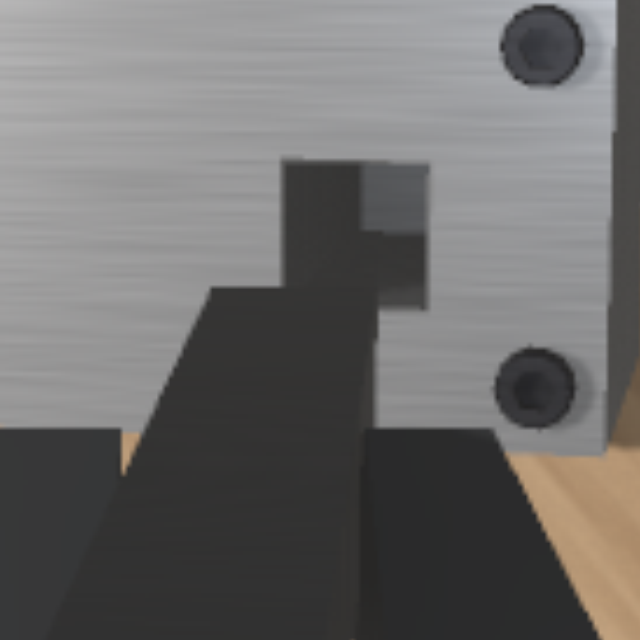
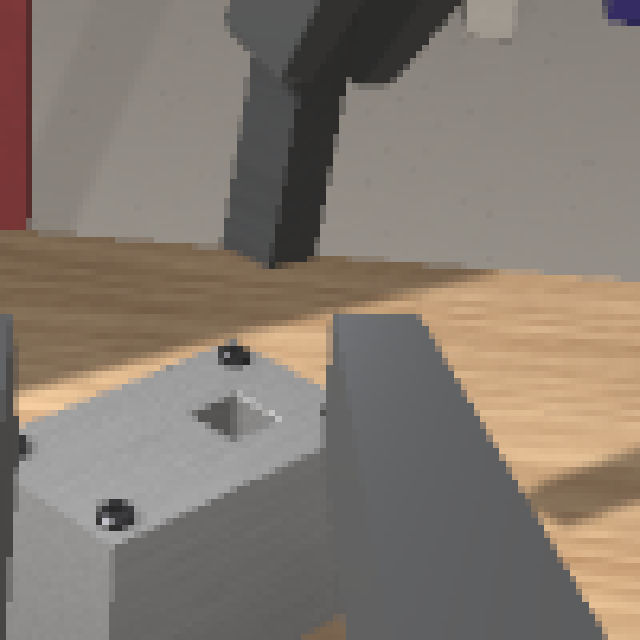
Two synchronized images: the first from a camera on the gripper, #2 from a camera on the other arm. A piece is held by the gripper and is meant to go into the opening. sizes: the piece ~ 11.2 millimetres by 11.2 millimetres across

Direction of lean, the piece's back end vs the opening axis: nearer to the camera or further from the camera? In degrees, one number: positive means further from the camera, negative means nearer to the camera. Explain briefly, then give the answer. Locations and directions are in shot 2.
If it were straight, the piece would be seen about 65° from end-on
It's seen about 71° from end-on
Its back end leans 71 - 65 = 6° further from the camera, so its leading end points nearer to the camera
=> 6

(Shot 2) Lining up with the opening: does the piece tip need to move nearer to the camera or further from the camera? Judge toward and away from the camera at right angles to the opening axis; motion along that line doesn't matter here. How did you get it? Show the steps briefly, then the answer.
Shot 2: leading end at [268, 252], opening at [234, 416]
Shot 1: leading end at [294, 368], opening at [355, 235]
Let g be the gap along the axis, d the offset away from shot 2's camera, and s the offset to the right in shot 2
s ≈ 3.7 mm
In shot 2 it looks 27.7 mm out along the axis: 0.87 g + 0.5 d = 27.7
In shot 1 it looks 9.2 mm out along the axis: 0.23 g - 0.97 d + 0.03 s = 9.2
Solving: g = 32.8 mm, d = -1.6 mm
=> further

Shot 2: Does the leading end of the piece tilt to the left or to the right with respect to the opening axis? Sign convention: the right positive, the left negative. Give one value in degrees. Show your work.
Leading end at [268, 252]
20 mm back along its center line: [287, 138]
If it were straight, that would be at [276, 141]
The difference has a component of 11.0 px to the right
At about 6.15 px/mm, that's 11.0 / 6.15 = 1.8 mm
Its back end leans asin(1.8 / 20) = 5° that way, so its leading end points to the left
=> -5

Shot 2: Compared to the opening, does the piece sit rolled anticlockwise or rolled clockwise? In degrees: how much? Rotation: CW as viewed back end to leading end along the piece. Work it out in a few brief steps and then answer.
Across its leading end, its midline runs from [244, 241] to [292, 264]
Matched to the opening, that would run from [244, 241] to [292, 264]
So it's rolled about 0°
=> 0°

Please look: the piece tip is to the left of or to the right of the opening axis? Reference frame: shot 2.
right

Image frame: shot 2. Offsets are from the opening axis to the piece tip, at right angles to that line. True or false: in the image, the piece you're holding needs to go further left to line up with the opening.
True
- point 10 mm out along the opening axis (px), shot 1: [333, 257]
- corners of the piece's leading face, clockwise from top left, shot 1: [212, 286], [377, 288], [376, 451], [212, 447]
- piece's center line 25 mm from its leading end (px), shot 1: [270, 456]
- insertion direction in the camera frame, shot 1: [0.23, -0.19, 0.95]
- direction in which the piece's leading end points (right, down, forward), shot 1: [0.10, -0.20, 0.98]
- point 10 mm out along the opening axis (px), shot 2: [238, 366]
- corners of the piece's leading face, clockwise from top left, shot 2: [221, 245], [267, 237], [315, 259], [268, 268]
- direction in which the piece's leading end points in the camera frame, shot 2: [-0.13, 0.93, 0.34]
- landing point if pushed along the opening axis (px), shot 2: [255, 422]
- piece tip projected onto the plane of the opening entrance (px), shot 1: [372, 283]
